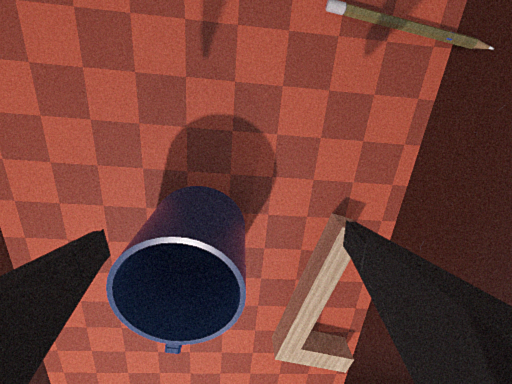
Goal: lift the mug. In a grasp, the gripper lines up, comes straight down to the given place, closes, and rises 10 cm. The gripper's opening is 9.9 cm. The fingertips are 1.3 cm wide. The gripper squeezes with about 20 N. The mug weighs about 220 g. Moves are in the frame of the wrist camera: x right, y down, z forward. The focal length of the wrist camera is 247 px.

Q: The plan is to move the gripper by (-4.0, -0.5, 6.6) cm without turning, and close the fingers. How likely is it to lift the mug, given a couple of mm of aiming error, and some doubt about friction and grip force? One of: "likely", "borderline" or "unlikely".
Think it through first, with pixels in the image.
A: Open fingertips: (106, 214) and (252, 209)
Their height above the table: 5.0 cm
Way in: clear.
The fingers overlap it by 3.5 cm from their tips.
They only catch its edge, so the first finger pushes it aside.
Answer: unlikely

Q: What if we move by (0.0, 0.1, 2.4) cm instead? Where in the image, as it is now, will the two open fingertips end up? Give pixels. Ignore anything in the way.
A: (135, 234) and (328, 227)

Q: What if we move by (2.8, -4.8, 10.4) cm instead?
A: (215, 159) and (333, 156)

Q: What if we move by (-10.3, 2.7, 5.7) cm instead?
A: (1, 266) and (157, 260)

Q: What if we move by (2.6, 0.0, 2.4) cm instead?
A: (186, 232) and (376, 225)

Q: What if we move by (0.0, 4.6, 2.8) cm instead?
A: (140, 318) and (325, 309)

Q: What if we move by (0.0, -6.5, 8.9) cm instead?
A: (176, 134) and (303, 131)

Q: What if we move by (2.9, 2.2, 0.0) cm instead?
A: (179, 294) and (413, 283)

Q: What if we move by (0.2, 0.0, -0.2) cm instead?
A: (111, 243) and (351, 234)
